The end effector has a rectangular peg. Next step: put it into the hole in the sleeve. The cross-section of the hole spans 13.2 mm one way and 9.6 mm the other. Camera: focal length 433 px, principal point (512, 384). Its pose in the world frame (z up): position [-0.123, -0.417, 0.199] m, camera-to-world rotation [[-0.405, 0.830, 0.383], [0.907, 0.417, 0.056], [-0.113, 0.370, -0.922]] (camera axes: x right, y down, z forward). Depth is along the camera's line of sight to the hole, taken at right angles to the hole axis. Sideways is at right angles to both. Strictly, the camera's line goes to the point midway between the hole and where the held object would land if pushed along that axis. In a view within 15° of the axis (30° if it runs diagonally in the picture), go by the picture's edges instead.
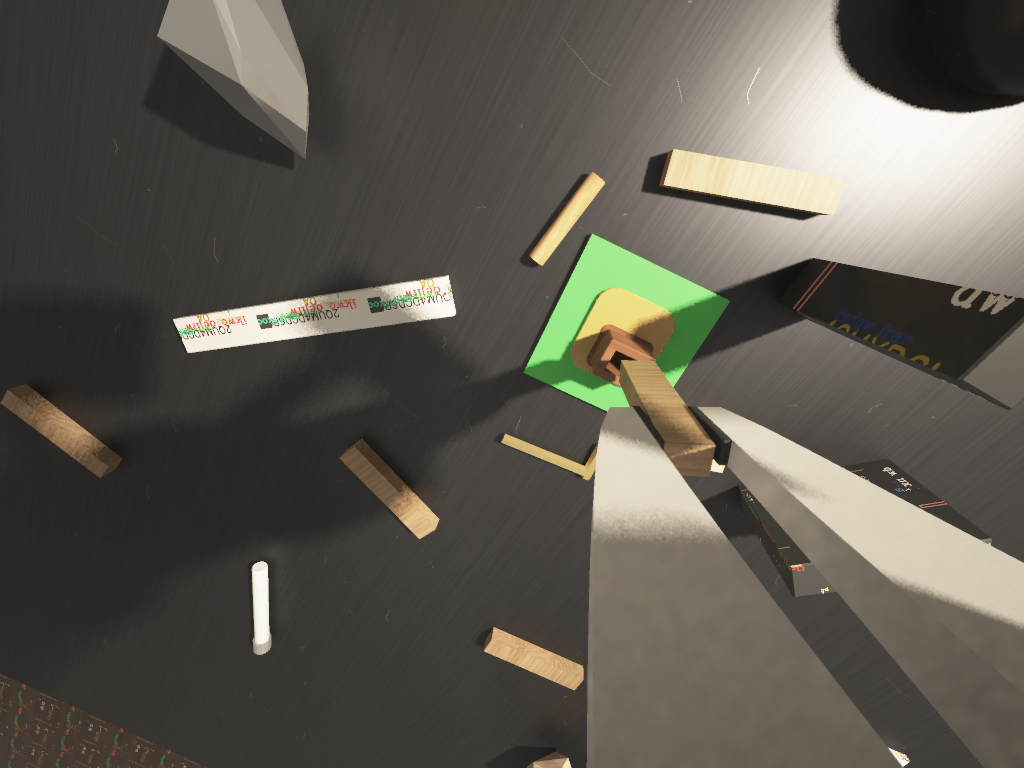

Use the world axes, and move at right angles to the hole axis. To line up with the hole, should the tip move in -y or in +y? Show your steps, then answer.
Move right ≈ -3.8 mm, along [-0.76, 0.65, 0.00]
Move away from the camera ≈ 2.0 mm, along [0.65, 0.76, 0.00]
y: -3.8 × 0.65 + 2.0 × 0.76 = -0.9 mm
So: -y

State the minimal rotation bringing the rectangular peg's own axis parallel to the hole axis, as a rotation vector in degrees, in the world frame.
[2, 1, 0]

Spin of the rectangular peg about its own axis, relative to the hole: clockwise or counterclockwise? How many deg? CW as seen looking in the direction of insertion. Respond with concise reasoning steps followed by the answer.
Across its tip, its midline runs from (620, 370) to (652, 371)
Matched to the hole, that would run from (622, 364) to (650, 377)
So it's rolled about 24° counterclockwise
So: 24° counterclockwise

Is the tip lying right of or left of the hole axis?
Right

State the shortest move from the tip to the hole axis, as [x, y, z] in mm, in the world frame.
[4.2, -1.0, 0.0]

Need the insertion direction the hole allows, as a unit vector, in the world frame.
[0.00, 0.00, -1.00]

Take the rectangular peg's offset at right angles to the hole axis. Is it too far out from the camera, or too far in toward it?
Too far in toward the camera, 2.0 mm.

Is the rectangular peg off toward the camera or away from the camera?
toward the camera
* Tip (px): (636, 371)
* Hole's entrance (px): (624, 367)
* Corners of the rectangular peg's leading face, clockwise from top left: (621, 360), (654, 360), (651, 382), (619, 381)
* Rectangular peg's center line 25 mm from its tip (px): (650, 396)
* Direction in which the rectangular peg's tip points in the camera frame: [0.08, -0.36, 0.93]
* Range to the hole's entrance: 18.8 cm
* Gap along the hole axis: 14.2 mm
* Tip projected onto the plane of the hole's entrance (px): (631, 359)
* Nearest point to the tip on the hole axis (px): (628, 379)
